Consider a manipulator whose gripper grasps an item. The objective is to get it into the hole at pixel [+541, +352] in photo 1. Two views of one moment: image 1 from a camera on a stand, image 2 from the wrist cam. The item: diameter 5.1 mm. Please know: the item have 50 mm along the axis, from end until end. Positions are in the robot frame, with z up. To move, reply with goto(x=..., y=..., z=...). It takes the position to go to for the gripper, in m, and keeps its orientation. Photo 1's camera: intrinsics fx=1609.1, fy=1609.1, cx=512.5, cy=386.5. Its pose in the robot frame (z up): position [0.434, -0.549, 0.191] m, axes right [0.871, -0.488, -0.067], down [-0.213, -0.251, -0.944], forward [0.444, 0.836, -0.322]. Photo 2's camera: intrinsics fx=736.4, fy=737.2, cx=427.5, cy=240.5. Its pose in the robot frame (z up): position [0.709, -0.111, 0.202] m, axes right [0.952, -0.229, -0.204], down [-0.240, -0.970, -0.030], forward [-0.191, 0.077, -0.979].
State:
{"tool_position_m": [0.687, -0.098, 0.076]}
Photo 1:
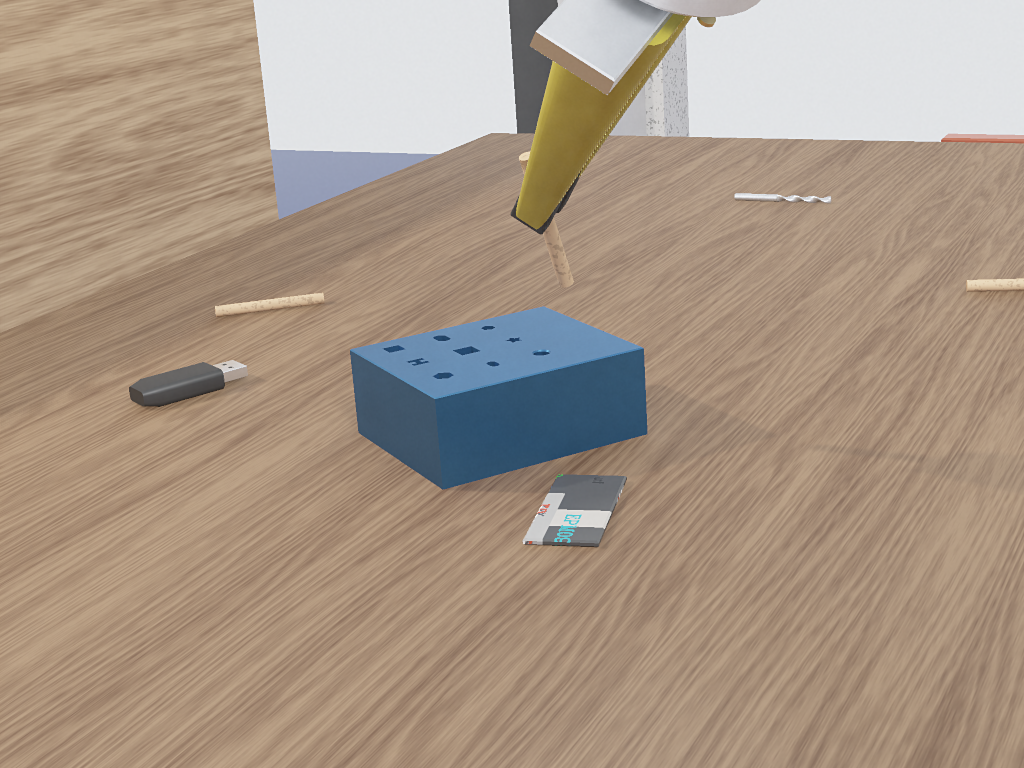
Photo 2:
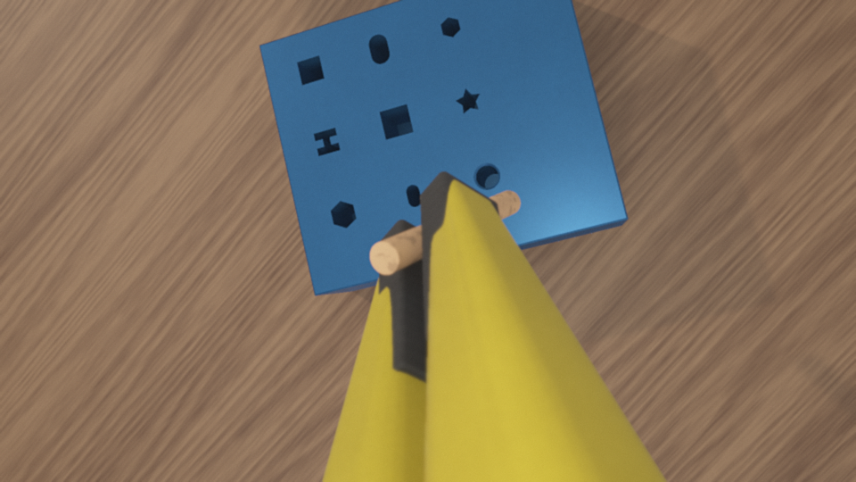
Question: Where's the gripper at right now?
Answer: [0.687, -0.098, 0.076]
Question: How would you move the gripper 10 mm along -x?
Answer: goto(x=0.677, y=-0.098, z=0.076)
